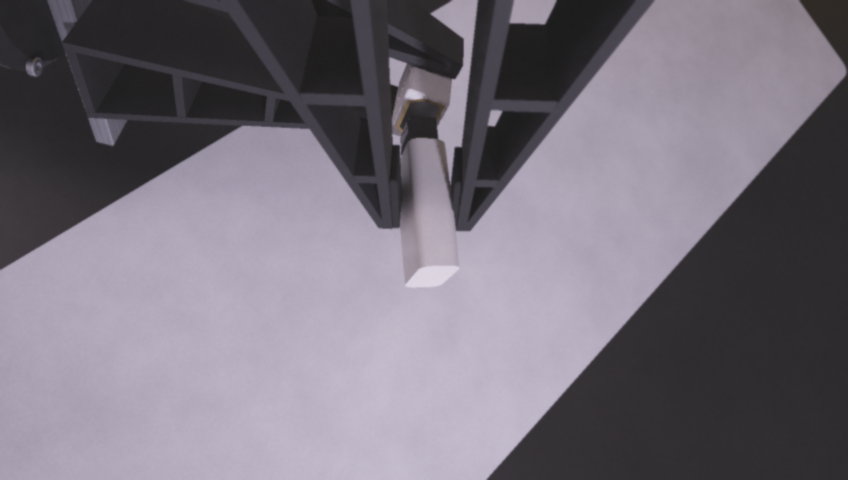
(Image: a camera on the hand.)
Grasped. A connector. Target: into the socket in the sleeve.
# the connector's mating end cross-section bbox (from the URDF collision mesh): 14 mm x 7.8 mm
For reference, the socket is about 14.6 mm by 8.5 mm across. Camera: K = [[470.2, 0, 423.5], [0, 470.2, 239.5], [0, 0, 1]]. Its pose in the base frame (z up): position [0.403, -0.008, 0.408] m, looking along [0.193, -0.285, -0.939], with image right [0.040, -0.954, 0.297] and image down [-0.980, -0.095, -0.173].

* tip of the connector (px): [416, 130]
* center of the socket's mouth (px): [418, 119]
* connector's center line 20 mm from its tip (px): [422, 192]
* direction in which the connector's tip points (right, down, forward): [-0.09, -0.94, 0.33]
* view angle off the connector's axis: 58 degrees
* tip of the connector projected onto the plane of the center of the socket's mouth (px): [418, 120]
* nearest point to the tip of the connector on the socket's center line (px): [416, 129]
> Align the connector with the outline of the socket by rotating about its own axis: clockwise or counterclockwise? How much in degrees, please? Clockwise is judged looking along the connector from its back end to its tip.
clockwise, 5 degrees
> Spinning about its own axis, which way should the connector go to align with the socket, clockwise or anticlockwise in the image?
It should go clockwise.
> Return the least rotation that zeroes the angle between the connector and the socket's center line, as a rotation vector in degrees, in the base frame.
[-3, 9, -14]
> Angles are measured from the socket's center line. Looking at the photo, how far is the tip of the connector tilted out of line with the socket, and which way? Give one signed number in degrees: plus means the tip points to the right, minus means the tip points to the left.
-12°
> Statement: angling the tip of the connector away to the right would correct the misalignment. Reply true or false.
true
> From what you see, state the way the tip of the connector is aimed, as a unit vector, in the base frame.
[0.98, 0.08, -0.17]
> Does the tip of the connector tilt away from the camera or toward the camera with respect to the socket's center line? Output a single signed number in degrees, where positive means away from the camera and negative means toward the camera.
-12
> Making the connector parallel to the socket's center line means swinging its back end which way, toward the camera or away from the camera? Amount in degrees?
toward, 12 degrees
